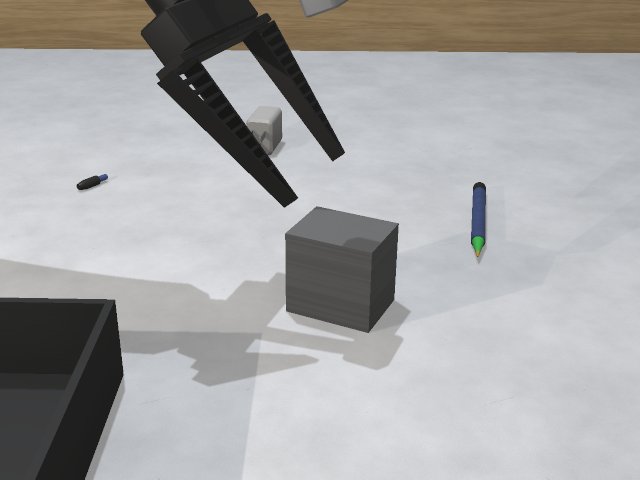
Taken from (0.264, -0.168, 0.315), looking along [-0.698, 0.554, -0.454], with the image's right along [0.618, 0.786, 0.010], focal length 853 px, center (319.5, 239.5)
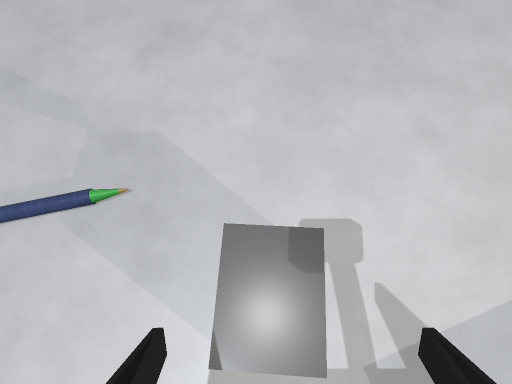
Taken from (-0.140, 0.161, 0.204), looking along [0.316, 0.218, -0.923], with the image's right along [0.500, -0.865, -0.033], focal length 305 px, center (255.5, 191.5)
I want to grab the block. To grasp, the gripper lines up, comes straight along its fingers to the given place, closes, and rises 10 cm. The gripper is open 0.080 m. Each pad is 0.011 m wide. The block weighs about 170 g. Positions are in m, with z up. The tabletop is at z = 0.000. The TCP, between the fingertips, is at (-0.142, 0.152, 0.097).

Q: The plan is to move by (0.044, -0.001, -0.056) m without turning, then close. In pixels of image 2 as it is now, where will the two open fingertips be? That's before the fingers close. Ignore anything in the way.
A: (247, 256) and (399, 255)

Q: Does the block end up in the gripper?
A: No.
